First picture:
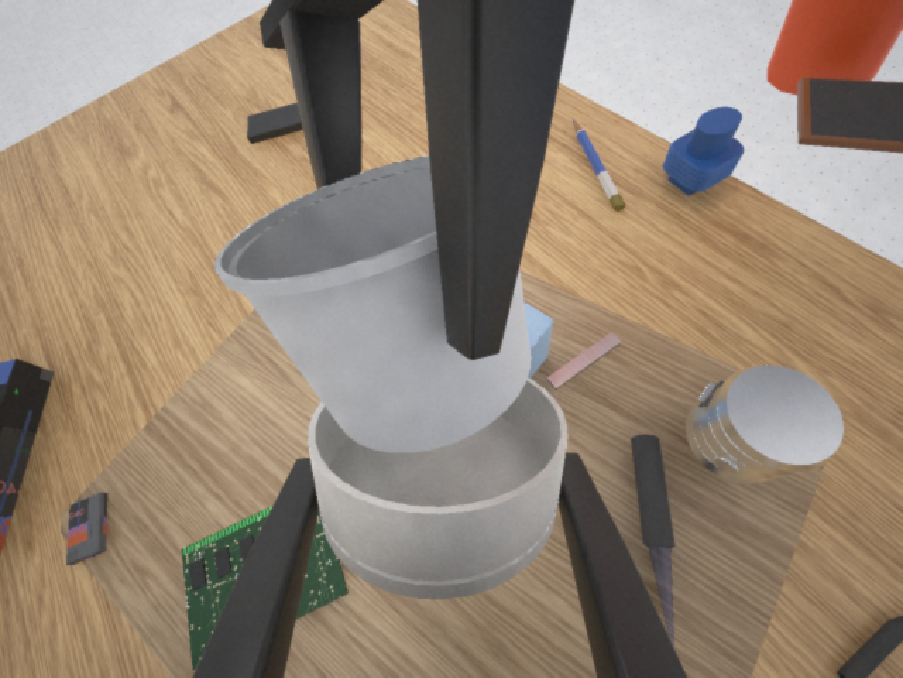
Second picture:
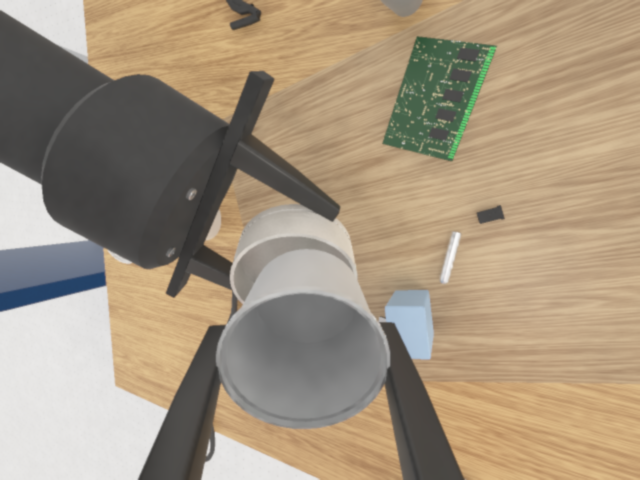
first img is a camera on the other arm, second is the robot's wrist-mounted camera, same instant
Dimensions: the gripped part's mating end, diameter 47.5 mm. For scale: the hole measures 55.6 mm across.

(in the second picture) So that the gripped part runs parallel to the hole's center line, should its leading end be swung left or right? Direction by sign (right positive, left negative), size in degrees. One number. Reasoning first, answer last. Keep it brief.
Leading end at [307, 299]
30 mm back along its center line: [305, 343]
If it were straight, that would be at [307, 363]
The difference has a component of 3.4 px left
At about 2.82 px/mm, that's 3.4 / 2.82 = 1.2 mm
Its back end leans asin(1.2 / 30) = 2° that way, so its leading end points right
So: -2
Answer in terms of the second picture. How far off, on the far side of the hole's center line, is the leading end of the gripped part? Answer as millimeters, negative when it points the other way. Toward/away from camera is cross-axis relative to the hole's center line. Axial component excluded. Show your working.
The second picture: leading end at [307, 299], hole at [294, 283]
The first picture: leading end at [430, 370], hole at [439, 413]
Let g be the gap along the axis, d the offset away from the second picture's camera, and s the offset to the right in the second picture
s ≈ 5.7 mm
In the second picture it looks 6.6 mm out along the axis: 0.73 g + 0.69 d - 0.02 s = 6.6
In the first picture it looks -2.1 mm across the axis (right is positive): 0.89 d - 0.46 s = -2.1
Solving: g = 8.6 mm, d = 0.6 mm
So: 0.6
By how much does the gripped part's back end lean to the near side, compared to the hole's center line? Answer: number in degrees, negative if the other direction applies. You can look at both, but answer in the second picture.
19
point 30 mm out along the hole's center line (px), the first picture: [438, 290]
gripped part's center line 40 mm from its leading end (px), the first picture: [366, 206]
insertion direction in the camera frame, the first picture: [-0.01, 0.91, 0.42]
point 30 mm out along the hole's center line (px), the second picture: [292, 341]
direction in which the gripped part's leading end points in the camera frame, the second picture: [-0.03, -0.33, 0.94]
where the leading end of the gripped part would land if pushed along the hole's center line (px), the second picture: [307, 284]
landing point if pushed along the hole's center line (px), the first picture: [430, 401]
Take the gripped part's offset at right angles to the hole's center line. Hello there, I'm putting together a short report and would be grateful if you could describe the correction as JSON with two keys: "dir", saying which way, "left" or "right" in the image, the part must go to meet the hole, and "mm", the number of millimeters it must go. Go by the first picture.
{"dir": "right", "mm": 2.0}
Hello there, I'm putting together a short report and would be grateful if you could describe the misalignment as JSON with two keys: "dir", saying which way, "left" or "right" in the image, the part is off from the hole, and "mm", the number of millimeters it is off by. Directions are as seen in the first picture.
{"dir": "left", "mm": 2.0}
